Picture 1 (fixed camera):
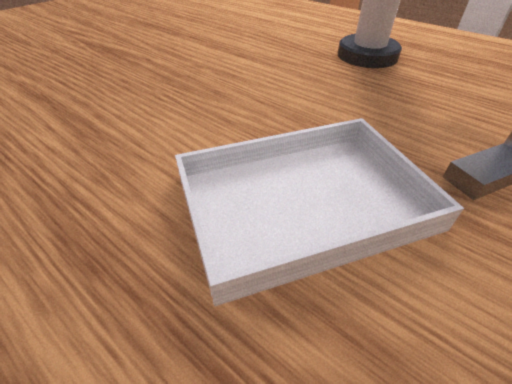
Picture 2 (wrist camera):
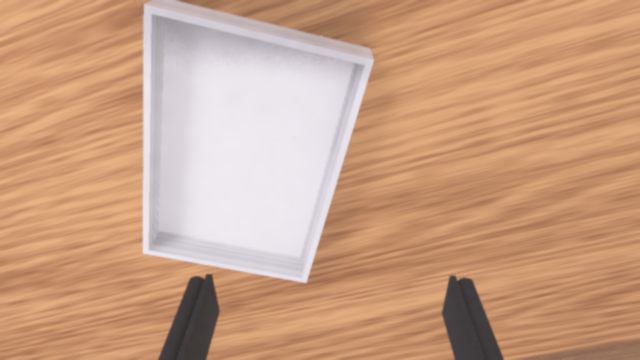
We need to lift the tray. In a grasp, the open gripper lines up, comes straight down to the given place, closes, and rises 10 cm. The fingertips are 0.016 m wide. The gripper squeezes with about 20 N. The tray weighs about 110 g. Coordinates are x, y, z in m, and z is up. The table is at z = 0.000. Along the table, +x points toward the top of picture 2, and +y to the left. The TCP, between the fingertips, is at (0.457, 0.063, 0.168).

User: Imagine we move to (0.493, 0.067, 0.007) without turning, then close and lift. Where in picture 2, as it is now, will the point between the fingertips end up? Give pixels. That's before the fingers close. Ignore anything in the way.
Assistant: (323, 35)

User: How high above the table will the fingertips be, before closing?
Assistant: 0.007 m

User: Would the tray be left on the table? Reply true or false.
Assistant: true
